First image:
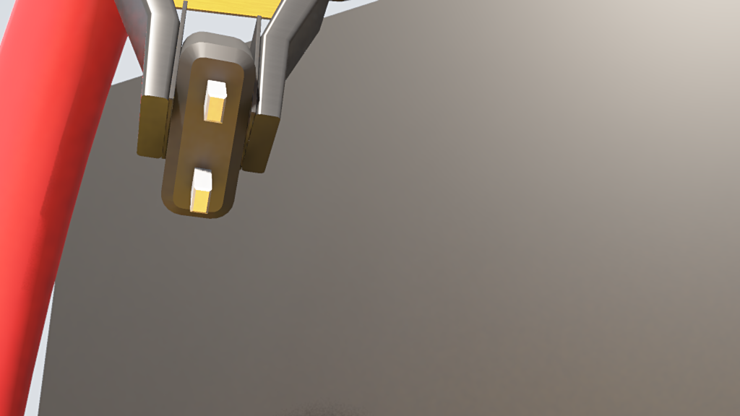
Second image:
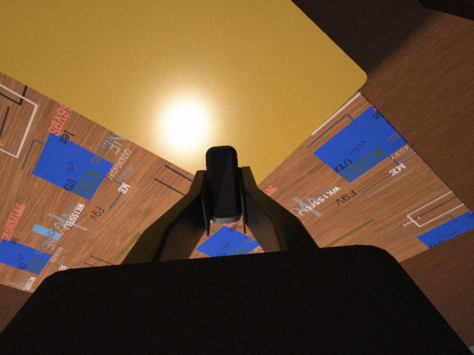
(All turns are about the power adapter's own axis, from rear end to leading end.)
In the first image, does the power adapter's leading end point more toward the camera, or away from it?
toward
